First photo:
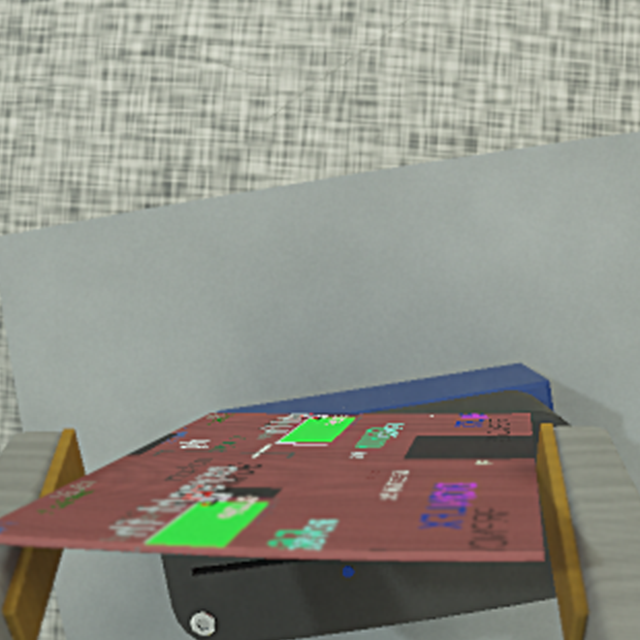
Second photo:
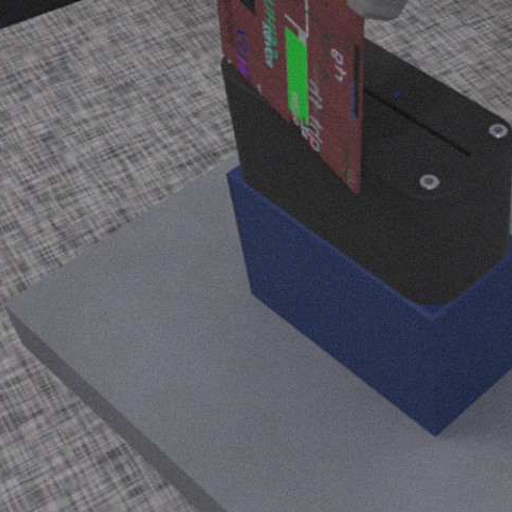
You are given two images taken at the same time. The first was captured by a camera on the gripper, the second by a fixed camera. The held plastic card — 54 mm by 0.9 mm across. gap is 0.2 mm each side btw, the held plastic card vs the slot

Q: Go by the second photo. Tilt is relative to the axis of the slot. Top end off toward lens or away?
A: toward
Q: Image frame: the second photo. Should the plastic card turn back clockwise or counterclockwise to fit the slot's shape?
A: counterclockwise
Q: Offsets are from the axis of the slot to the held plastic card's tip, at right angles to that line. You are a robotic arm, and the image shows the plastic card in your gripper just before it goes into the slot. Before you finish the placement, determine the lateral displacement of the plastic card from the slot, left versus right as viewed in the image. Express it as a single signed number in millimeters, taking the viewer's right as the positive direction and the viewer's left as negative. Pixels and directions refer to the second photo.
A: -23.0 mm
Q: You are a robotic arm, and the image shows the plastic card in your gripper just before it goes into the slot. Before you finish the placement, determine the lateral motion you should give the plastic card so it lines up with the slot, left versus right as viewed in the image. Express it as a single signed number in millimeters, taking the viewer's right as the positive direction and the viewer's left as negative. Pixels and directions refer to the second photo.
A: +23.0 mm
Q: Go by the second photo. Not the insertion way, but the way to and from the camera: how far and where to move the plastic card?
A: 8.8 mm farther from the camera
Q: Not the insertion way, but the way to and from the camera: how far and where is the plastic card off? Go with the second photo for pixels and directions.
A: 8.8 mm too close to the camera
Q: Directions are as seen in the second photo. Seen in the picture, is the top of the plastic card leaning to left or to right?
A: right
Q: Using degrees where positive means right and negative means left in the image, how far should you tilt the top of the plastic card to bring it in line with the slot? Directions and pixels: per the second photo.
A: -4°
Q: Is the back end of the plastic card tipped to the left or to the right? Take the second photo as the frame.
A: right
